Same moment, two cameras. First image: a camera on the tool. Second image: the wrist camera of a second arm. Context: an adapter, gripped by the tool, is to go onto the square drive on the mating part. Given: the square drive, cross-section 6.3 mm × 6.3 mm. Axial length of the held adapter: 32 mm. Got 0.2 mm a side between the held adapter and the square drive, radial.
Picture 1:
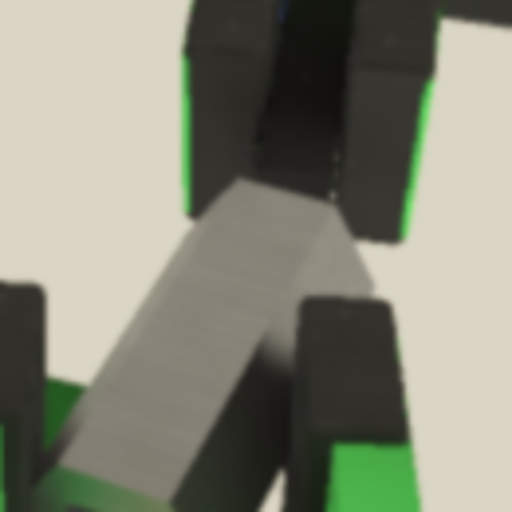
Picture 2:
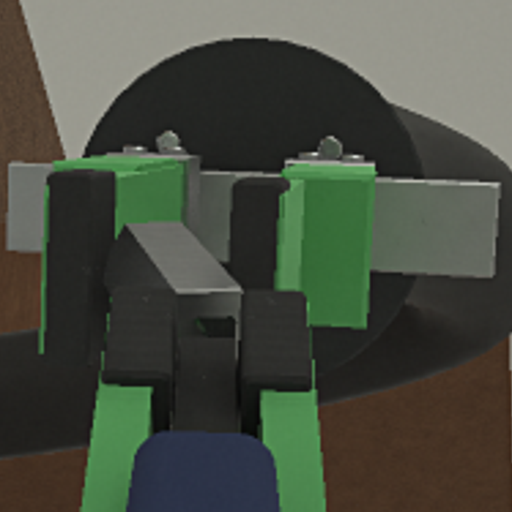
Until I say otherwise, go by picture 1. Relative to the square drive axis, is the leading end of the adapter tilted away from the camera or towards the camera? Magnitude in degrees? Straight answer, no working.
1 degree towards
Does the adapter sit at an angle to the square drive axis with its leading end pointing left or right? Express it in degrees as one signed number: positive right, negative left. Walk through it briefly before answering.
Leading end at (281, 255)
20 mm back along its center line: (183, 426)
If it were straight, that would be at (250, 440)
The difference has a component of 68.9 px left
At about 14.34 px/mm, that's 68.9 / 14.34 = 4.8 mm
Its back end leans asin(4.8 / 20) = 14° that way, so its leading end points right
Answer: +14
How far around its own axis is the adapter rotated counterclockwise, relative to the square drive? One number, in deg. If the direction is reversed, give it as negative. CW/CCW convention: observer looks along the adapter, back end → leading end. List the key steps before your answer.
Across its leading end, its midline runs from (194, 230) to (371, 282)
Matched to the square drive, that would run from (194, 230) to (371, 282)
So it's rolled about 0°
Answer: 0
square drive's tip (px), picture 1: (291, 203)
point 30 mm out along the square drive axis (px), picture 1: (245, 476)
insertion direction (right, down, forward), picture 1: [0.23, -0.64, 0.73]
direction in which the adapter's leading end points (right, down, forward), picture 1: [0.46, -0.60, 0.66]
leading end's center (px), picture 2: (206, 345)
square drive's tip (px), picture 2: (207, 364)
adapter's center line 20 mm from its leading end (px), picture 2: (170, 295)
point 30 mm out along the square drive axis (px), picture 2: (209, 288)
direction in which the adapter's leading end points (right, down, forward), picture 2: [0.15, 0.27, -0.95]
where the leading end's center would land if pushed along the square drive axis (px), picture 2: (206, 364)
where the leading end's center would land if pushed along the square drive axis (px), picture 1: (290, 203)
